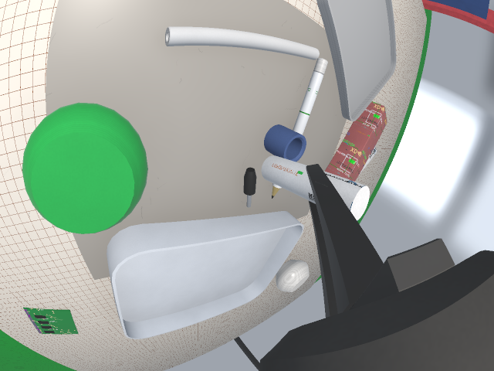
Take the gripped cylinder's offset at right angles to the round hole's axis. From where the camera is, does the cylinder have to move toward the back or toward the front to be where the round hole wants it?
back
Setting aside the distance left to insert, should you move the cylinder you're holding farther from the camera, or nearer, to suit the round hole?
Farther
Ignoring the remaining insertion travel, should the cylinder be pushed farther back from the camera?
Yes.
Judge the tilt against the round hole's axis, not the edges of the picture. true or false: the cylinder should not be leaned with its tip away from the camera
true
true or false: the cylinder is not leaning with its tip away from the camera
false
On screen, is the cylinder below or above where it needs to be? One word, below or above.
below
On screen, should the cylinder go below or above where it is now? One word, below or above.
above
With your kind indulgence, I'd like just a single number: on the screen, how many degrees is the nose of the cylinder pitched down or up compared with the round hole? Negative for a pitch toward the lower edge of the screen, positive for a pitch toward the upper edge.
-10°
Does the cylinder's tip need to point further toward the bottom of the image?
No
